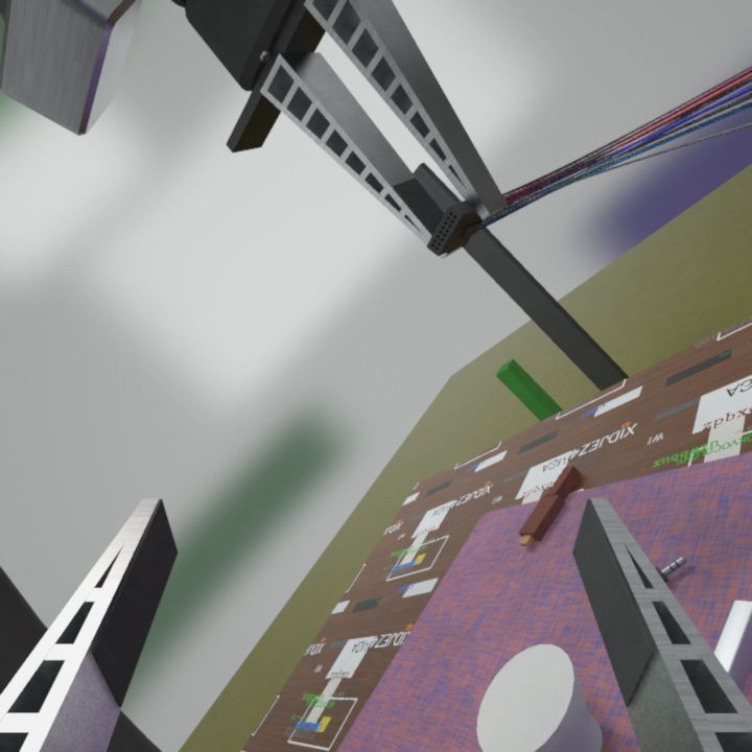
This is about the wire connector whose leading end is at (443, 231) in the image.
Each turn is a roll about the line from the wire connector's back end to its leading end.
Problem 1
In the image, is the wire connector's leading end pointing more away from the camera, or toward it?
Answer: toward

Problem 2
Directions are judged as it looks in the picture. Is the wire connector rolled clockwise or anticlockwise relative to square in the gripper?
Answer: anticlockwise

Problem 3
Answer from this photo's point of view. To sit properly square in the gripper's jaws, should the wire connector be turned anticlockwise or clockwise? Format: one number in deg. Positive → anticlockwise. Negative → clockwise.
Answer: -15
